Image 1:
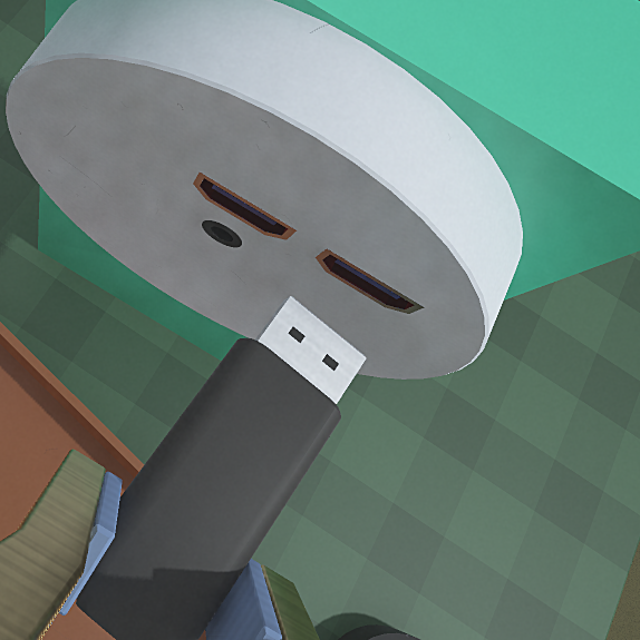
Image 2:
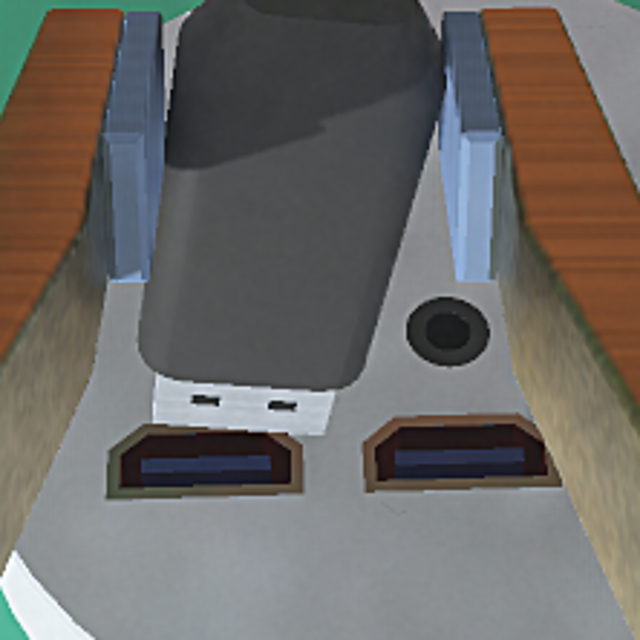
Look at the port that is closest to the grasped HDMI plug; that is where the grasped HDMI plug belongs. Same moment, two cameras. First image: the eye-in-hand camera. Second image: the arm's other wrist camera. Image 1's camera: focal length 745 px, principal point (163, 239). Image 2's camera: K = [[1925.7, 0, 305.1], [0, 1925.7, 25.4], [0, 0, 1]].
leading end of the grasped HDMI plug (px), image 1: (323, 328)
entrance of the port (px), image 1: (365, 283)
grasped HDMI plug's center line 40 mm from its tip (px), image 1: (158, 566)
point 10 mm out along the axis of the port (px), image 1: (338, 339)
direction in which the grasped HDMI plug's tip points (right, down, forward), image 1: [0.60, -0.72, 0.35]
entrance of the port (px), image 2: (205, 459)
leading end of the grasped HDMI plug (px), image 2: (238, 407)
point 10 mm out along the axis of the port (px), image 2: (200, 395)
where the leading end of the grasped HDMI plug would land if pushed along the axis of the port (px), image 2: (241, 473)
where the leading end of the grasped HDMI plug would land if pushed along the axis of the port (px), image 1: (351, 270)
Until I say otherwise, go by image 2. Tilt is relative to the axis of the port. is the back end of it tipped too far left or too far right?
right
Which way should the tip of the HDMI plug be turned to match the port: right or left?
Right
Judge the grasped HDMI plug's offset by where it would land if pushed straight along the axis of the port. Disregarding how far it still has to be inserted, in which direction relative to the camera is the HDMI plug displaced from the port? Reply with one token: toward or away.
toward
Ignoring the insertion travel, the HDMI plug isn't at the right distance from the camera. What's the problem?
It's too close to the camera.
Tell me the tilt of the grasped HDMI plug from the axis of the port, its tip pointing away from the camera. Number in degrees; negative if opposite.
2
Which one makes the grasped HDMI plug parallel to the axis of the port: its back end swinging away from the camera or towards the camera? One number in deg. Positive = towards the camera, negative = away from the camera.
-2
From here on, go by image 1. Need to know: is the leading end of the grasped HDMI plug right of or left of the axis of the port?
left
